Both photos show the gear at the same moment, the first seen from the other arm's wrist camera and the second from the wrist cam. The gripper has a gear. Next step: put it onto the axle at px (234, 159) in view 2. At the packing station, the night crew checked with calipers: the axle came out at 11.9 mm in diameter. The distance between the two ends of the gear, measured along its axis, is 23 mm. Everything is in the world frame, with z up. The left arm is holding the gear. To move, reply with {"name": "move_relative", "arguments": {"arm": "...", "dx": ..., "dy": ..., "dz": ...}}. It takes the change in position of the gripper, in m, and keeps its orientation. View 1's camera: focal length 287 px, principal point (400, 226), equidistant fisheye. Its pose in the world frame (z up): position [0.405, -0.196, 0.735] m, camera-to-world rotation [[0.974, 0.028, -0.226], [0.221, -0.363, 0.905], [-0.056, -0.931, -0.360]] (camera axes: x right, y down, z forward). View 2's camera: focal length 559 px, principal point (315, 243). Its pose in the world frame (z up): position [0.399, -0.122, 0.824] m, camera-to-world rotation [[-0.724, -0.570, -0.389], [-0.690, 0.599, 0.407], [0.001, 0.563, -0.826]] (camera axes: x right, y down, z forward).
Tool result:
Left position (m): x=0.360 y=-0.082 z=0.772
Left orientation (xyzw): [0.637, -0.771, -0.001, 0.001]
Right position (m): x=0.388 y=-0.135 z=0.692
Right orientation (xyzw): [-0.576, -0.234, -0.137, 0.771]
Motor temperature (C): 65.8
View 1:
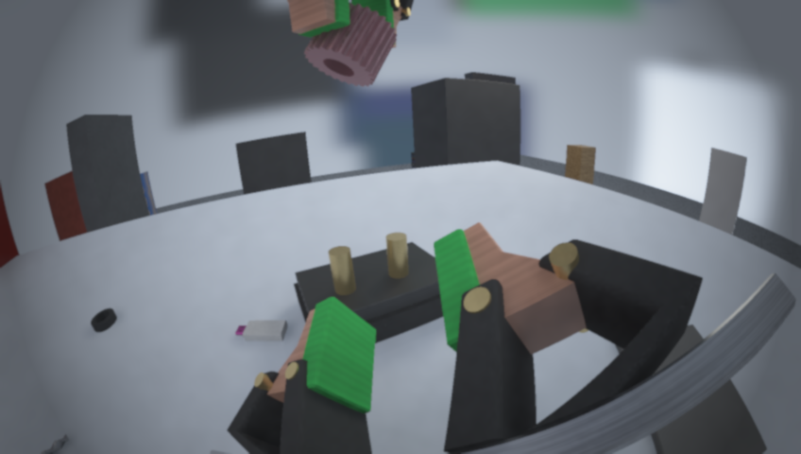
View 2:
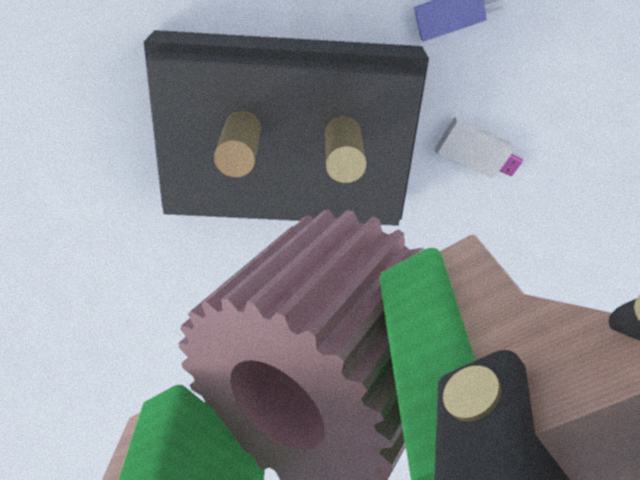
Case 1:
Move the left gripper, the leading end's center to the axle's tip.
{"name": "move_relative", "arguments": {"arm": "left", "dx": 0.010, "dy": 0.034, "dz": -0.087}}

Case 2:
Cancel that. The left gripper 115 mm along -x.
{"name": "move_relative", "arguments": {"arm": "left", "dx": -0.115, "dy": 0.000, "dz": 0.000}}
